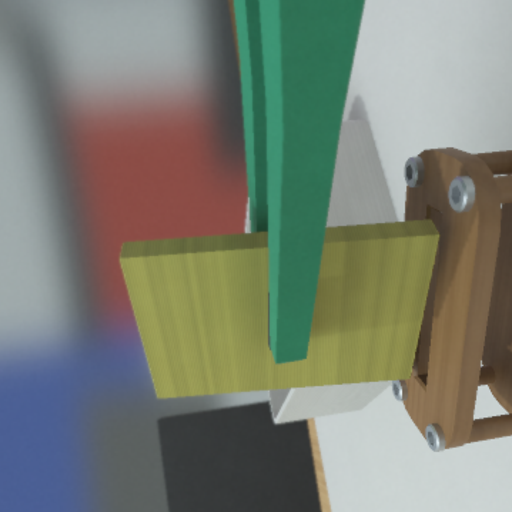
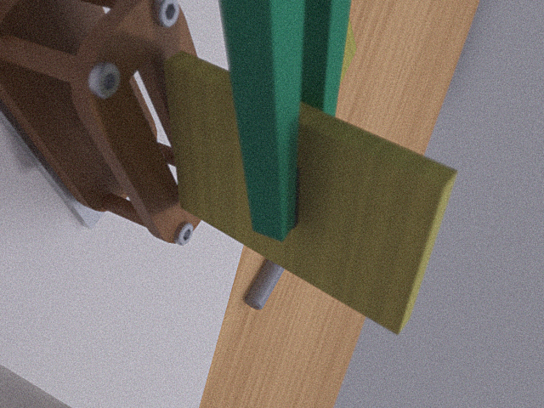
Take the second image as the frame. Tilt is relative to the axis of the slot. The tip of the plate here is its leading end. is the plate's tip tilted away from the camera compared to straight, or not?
yes
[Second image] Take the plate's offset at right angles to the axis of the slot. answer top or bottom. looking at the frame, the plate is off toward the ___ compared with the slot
top
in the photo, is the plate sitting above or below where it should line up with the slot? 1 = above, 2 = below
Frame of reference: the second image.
1
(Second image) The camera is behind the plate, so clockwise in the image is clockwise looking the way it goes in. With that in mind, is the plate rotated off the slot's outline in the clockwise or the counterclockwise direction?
It's rotated off in the clockwise direction.
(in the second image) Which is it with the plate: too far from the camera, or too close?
Too far from the camera, 0.7 mm.
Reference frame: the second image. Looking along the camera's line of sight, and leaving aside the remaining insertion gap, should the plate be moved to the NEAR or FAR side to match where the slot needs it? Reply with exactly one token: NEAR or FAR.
NEAR
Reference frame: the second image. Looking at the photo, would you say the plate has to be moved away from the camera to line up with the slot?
No
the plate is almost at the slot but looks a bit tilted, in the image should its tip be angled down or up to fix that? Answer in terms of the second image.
its tip should be angled down.
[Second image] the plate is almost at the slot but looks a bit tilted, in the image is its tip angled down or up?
its tip is angled up.
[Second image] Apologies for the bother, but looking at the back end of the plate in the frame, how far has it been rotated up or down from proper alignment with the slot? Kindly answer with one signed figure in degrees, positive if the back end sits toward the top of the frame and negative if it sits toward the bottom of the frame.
-7°
